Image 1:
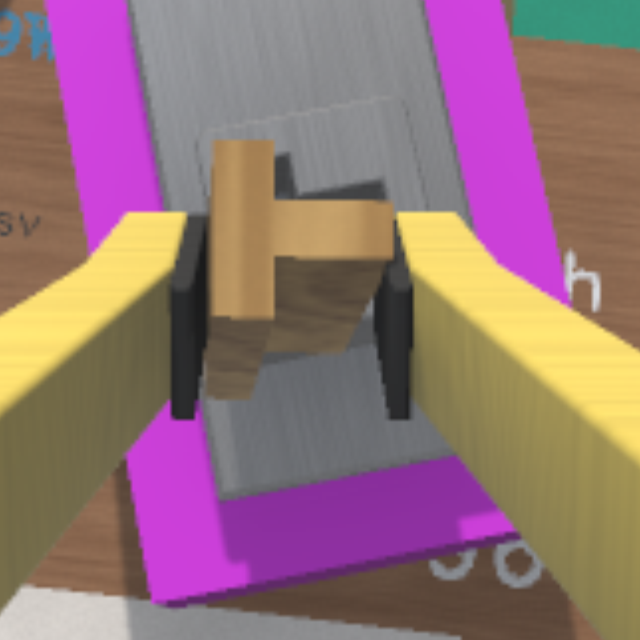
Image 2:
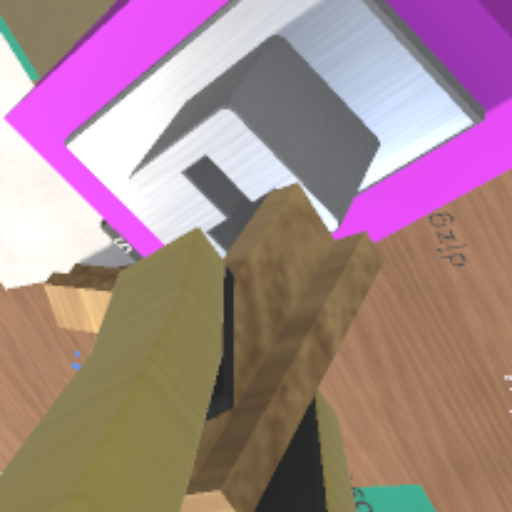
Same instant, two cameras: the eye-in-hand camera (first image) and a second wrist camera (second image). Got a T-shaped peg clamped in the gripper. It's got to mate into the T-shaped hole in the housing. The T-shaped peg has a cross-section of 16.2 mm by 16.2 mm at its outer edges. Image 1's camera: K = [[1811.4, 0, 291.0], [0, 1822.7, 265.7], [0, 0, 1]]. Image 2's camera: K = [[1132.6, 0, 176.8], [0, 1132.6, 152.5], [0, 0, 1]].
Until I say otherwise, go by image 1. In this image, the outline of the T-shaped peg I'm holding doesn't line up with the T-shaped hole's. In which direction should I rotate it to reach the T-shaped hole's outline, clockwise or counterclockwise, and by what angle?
Counterclockwise, 11°.

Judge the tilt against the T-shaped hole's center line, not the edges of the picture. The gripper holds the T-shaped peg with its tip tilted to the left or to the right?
The tip is tilted to the left.

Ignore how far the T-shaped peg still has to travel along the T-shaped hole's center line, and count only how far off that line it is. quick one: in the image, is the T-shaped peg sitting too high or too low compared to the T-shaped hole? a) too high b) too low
b

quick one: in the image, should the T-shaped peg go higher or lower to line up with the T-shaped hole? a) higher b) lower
a

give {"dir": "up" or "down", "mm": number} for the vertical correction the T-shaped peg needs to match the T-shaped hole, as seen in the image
{"dir": "up", "mm": 15.3}

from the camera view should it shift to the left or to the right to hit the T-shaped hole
to the right

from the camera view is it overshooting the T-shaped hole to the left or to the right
to the left

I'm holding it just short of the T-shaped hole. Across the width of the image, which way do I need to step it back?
To the right.
